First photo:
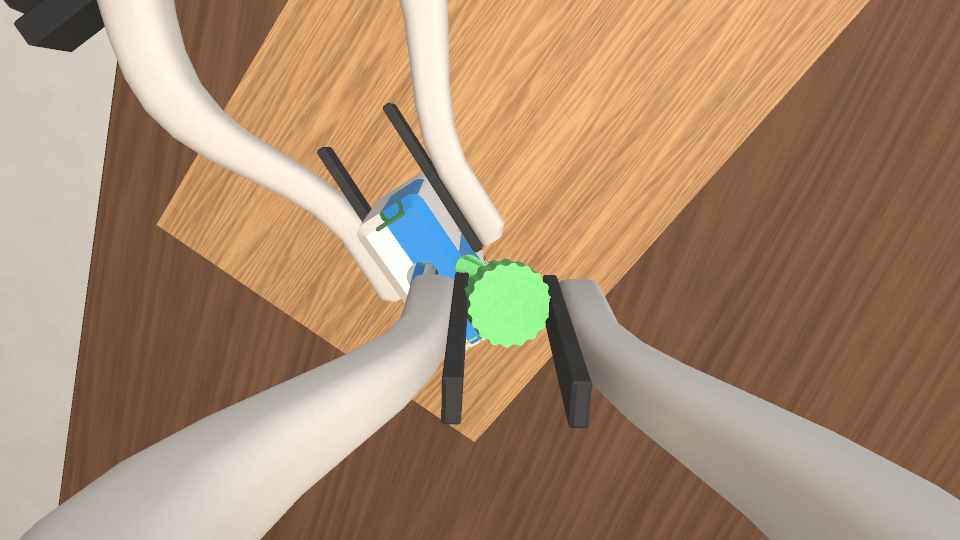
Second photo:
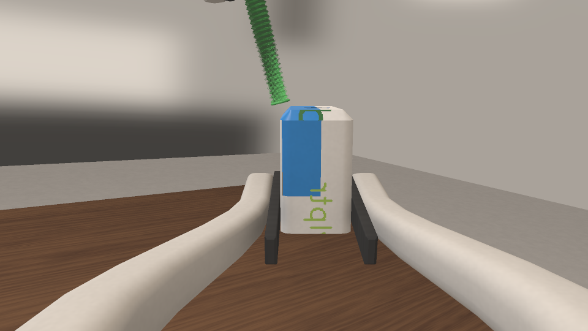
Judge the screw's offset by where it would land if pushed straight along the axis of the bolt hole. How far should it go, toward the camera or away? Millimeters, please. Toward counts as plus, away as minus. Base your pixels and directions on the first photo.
-3.9 mm

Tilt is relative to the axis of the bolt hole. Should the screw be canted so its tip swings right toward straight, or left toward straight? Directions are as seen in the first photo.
Right

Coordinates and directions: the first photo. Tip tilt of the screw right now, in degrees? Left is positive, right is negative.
+9°

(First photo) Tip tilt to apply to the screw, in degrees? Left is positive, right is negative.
-9°

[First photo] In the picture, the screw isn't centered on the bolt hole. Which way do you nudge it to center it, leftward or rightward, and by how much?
Leftward, 8.2 mm

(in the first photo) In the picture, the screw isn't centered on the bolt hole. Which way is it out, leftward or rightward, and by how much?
Rightward, 8.2 mm

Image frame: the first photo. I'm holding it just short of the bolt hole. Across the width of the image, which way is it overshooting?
To the right.

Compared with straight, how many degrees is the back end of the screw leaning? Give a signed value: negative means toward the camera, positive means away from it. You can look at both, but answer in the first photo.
-11°
